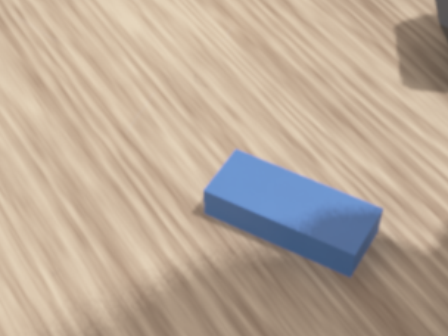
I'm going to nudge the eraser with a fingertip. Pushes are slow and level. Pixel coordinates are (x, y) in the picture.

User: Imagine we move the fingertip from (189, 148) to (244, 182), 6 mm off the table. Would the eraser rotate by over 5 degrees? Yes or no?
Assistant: No
